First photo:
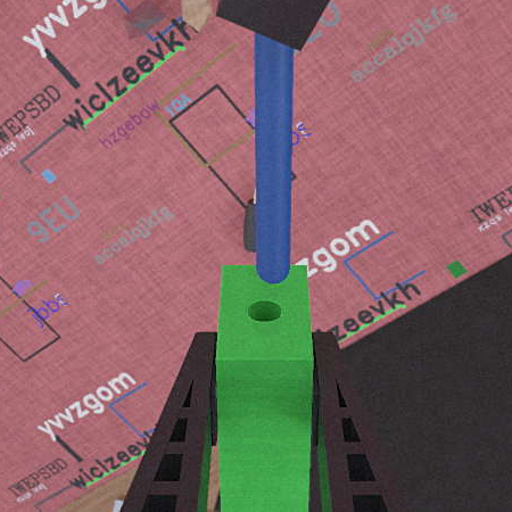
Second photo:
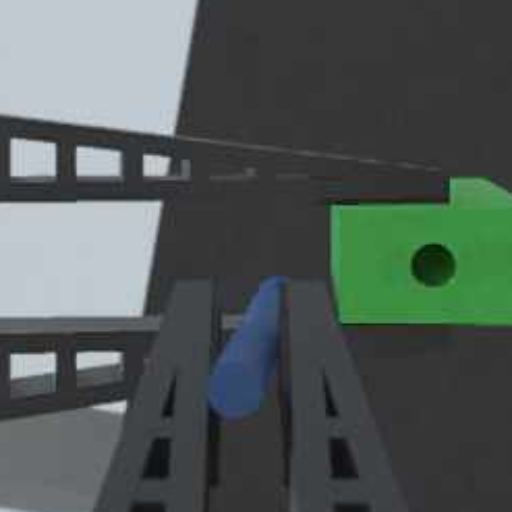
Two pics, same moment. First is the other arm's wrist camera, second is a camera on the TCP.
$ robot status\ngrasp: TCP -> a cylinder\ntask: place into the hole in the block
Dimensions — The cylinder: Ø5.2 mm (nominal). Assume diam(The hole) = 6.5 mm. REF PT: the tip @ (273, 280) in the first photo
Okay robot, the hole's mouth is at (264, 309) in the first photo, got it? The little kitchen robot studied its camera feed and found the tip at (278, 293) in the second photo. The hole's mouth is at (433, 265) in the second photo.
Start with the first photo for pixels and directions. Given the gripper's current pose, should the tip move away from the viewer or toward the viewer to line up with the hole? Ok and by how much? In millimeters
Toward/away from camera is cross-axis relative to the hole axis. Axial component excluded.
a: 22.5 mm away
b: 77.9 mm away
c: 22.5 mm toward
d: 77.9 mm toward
a

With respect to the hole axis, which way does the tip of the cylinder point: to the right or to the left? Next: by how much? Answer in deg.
0 deg

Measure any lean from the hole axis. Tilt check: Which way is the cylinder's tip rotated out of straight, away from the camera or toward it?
The tip is rotated 2° away from the camera.

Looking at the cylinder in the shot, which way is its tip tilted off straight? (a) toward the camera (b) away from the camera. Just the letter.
b
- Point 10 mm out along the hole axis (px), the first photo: (264, 265)
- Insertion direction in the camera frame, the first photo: [0.00, 0.86, 0.51]
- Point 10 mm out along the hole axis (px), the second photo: (439, 273)
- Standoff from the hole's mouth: 23.0 mm
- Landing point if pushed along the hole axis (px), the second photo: (281, 274)
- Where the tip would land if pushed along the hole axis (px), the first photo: (272, 392)
